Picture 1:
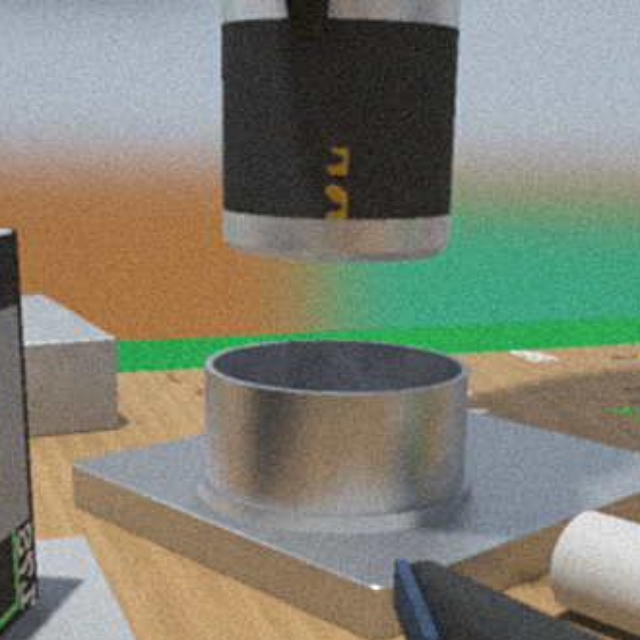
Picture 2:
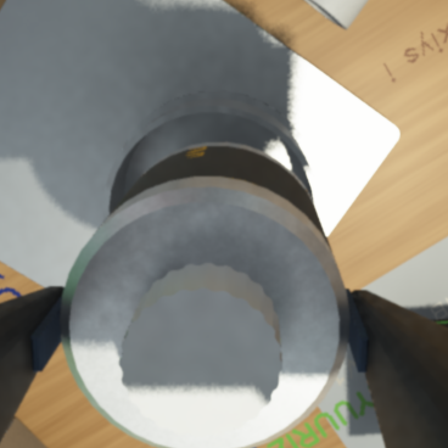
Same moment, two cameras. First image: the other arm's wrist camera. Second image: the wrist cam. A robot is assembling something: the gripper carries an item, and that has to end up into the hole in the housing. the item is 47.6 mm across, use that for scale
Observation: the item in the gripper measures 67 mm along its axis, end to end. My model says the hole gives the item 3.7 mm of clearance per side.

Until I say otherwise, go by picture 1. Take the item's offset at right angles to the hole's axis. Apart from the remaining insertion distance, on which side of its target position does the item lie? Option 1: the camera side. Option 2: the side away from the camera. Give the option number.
1
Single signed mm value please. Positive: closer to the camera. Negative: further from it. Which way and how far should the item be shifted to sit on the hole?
-3.0
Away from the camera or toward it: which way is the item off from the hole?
toward
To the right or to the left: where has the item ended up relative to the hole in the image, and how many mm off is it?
To the left, 0.8 mm
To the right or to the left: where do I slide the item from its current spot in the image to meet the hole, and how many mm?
To the right, 0.8 mm
